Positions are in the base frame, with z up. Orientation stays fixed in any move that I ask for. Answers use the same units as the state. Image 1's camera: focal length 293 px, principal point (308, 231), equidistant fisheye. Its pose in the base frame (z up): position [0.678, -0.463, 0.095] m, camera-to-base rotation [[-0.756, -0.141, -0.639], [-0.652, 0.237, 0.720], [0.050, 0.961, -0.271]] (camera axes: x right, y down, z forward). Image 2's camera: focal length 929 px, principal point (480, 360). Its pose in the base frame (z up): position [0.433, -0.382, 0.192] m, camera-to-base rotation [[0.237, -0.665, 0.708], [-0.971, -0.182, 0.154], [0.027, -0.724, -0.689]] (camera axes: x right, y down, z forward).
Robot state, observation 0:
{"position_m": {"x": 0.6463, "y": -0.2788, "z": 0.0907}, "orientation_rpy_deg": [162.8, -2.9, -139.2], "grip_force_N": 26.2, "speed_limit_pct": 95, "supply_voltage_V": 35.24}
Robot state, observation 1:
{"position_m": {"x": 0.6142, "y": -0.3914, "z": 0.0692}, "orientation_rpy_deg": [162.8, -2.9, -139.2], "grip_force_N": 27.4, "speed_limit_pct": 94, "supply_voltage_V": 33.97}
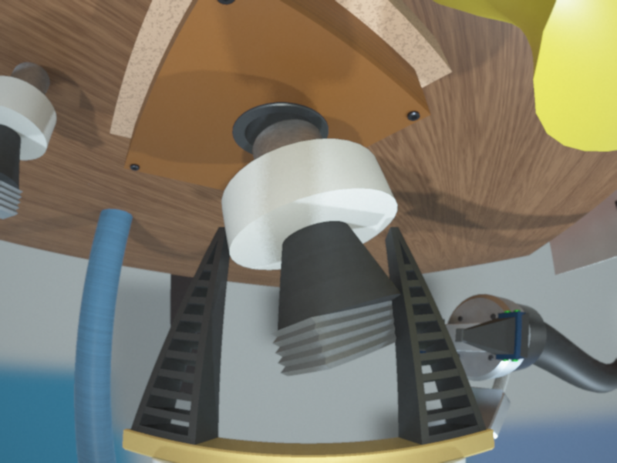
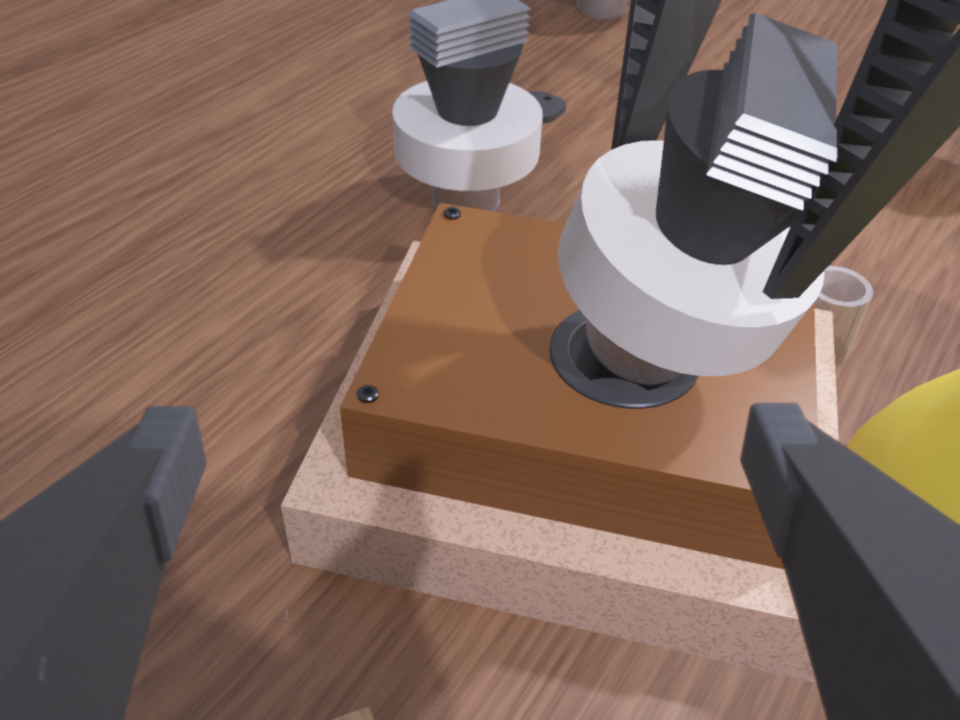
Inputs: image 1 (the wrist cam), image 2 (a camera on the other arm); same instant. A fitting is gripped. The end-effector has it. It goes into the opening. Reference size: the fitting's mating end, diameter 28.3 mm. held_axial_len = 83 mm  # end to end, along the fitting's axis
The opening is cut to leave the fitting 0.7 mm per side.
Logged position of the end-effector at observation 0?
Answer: {"x": 0.6463, "y": -0.2788, "z": 0.0907}
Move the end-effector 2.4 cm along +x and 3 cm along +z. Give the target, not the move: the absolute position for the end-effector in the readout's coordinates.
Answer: {"x": 0.6382, "y": -0.3914, "z": 0.0992}
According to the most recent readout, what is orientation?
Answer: [162.8, -2.9, -139.2]
